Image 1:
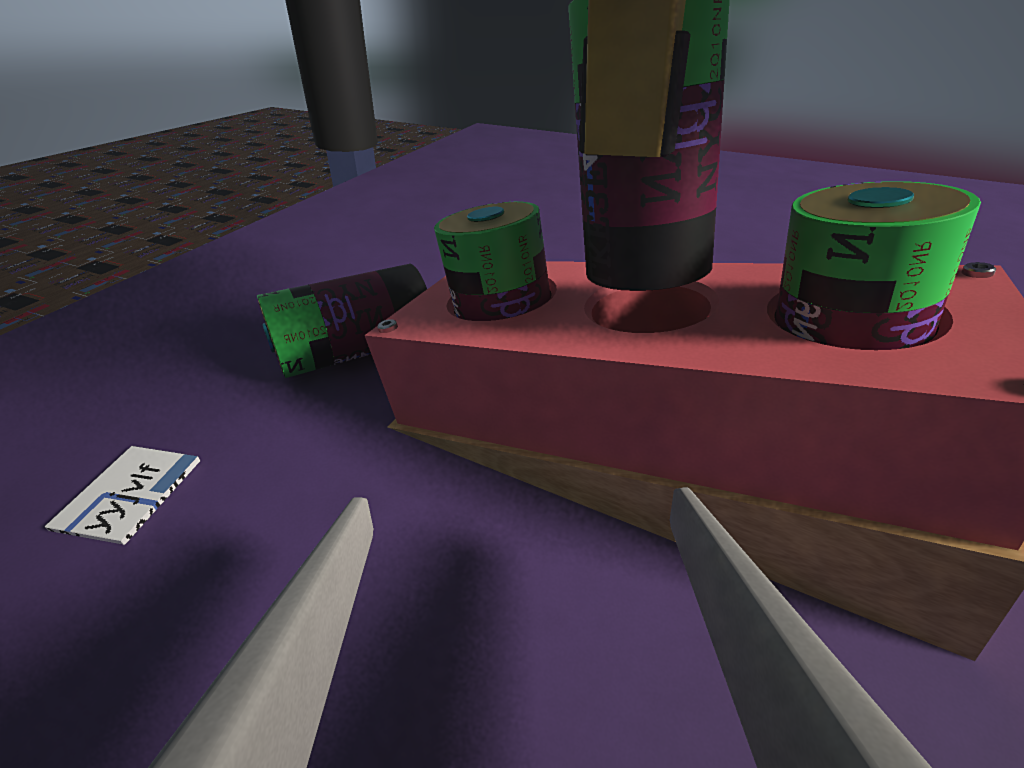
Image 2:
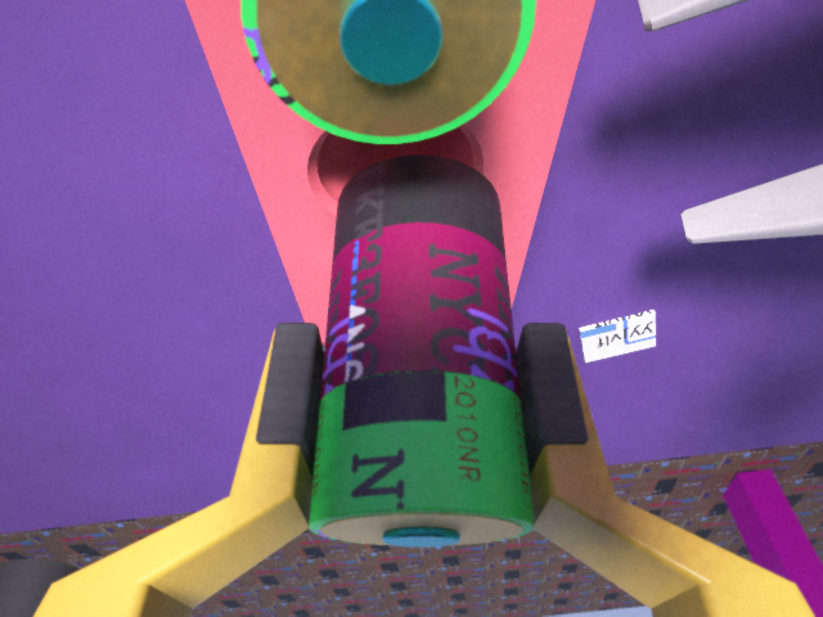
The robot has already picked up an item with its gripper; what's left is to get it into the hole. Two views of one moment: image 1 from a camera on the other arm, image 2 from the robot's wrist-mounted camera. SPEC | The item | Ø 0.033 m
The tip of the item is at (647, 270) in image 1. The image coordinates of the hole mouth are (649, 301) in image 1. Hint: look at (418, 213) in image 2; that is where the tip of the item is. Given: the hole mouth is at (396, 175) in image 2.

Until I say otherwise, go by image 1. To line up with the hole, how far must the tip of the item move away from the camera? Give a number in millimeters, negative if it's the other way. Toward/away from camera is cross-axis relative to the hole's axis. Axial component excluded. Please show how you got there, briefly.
Image 1: tip at (647, 270), hole at (649, 301)
Image 2: tip at (418, 213), hole at (396, 175)
Let g be the gap along the axis, d the offset away from image 1's camera, and s the offset to the right in image 1
s ≈ -0.4 mm
In image 1 it looks 8.5 mm out along the axis: 0.9 g + 0.43 d = 8.5
In image 2 it looks 4.0 mm across the axis (right is positive): -0.97 d - 0.23 s = 4.0
Solving: g = 11.4 mm, d = -4.0 mm
Answer: +4.0
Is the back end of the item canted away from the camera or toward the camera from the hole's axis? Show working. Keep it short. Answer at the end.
If it were straight, the item would be seen about 68° from end-on
It's seen about 72° from end-on
Its back end leans 72 - 68 = 4° away from the camera, so its tip points toward the camera
Answer: away
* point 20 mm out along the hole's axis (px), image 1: (648, 233)
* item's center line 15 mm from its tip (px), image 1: (647, 213)
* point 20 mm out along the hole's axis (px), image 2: (401, 250)
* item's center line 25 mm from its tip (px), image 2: (419, 320)
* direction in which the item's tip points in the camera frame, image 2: [0.00, -0.86, 0.51]
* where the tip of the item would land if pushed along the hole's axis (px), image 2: (414, 172)
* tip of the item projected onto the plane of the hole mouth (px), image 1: (647, 308)
